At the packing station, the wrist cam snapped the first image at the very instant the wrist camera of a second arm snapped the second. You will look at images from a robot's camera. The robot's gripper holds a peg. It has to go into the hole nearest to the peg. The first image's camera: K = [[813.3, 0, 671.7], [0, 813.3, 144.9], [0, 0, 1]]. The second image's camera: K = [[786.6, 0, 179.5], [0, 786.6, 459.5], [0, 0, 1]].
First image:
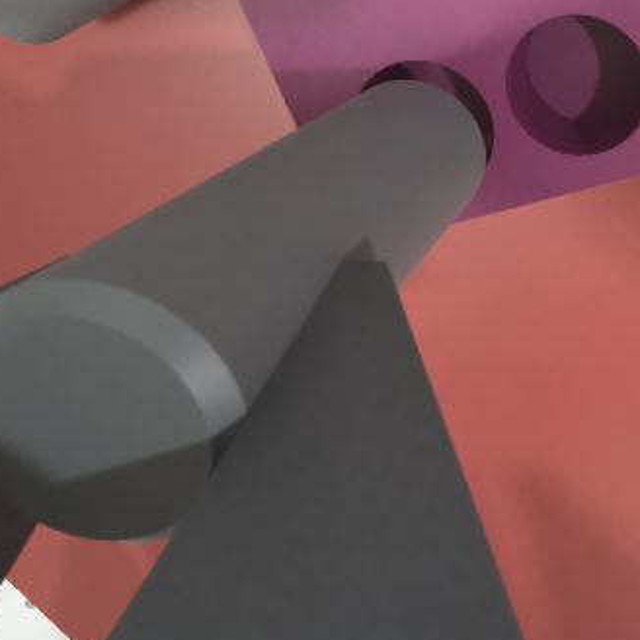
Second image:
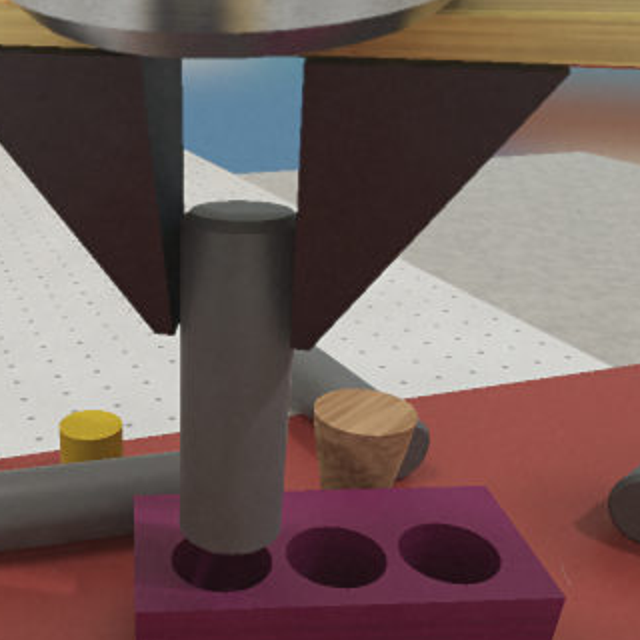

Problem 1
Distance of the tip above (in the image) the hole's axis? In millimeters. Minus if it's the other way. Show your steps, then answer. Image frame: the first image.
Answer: Tip at x=416, y=148, hole at x=423, y=129
Gap along the axis ≈ 8.2 mm
Pushed straight in, it lands at x=433, y=131
Its miss has a component of 1.9 px toward the bottom of the picture
Scale that way ≈ 6.13 px/mm
Offset = 1.9 / 6.13 = 0.3 mm
Answer: -0.3
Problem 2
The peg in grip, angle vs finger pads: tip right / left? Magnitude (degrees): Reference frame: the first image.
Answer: right, 1°
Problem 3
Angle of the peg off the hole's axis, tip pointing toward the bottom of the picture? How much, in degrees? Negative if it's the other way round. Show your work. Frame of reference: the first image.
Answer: Tip at x=416, y=148
50 mm back along its center line: x=221, y=314
If it were straight, that would be at x=231, y=333
The difference has a component of 19.0 px toward the top of the picture
At about 10.12 px/mm, that's 19.0 / 10.12 = 1.9 mm
Its rear end leans asin(1.9 / 50) = 2° that way, so its tip points toward the bottom of the picture
Answer: 2
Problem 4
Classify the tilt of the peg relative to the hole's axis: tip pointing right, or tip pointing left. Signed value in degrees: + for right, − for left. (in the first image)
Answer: 1
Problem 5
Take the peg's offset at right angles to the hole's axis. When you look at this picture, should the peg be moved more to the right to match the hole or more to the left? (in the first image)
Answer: left
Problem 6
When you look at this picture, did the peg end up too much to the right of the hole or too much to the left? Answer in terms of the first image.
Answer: right
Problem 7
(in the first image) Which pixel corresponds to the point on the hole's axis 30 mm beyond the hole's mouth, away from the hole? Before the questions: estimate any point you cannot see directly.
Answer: x=344, y=205
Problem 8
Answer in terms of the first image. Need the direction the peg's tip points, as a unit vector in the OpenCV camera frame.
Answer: [0.04, -0.29, 0.96]
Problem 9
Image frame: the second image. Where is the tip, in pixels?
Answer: x=229, y=530
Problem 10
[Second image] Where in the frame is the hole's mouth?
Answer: x=221, y=559
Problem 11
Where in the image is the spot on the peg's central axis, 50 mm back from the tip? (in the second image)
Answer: x=238, y=303
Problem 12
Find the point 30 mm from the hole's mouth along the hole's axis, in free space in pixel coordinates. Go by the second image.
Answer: x=226, y=440
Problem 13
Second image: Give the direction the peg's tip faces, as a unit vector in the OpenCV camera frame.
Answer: [0.00, 0.88, 0.48]
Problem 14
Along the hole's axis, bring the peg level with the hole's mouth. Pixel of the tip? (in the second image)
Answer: x=228, y=561
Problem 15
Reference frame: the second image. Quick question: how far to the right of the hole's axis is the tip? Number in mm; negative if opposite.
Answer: 1.5
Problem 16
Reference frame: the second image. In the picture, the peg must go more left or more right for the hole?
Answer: More left
